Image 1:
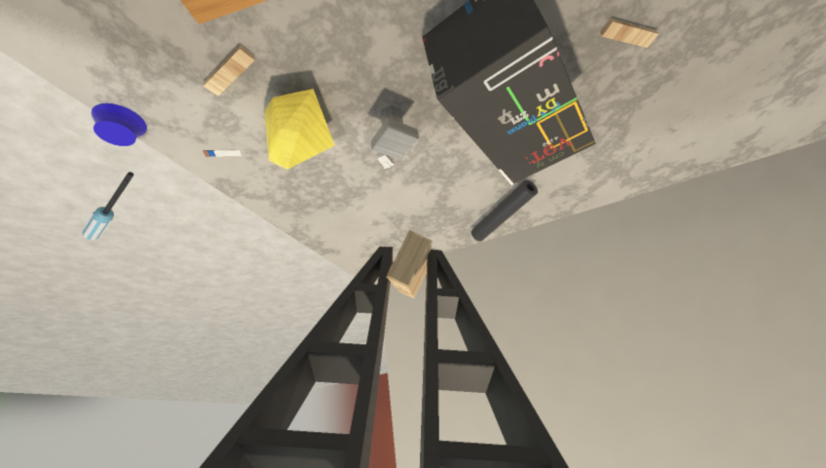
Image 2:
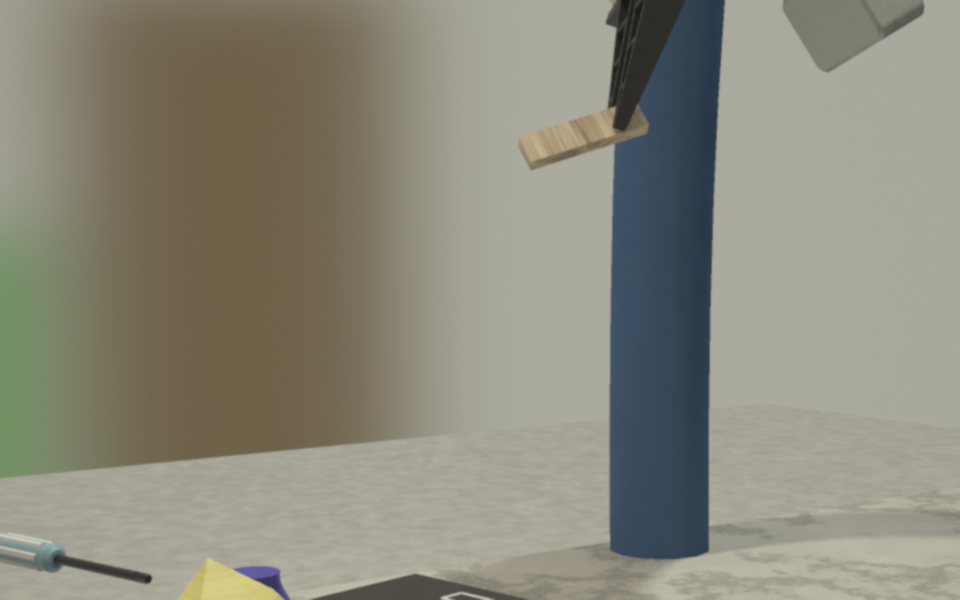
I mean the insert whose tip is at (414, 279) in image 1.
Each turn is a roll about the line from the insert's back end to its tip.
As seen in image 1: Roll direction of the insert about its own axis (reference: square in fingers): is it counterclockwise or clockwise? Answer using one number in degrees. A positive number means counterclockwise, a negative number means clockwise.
-22.3
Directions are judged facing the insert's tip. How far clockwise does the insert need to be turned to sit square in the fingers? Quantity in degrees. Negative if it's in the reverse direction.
22.3
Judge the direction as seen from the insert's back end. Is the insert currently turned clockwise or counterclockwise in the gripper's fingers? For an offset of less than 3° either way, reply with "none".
Clockwise
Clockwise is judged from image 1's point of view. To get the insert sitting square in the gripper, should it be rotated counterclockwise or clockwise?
Counterclockwise
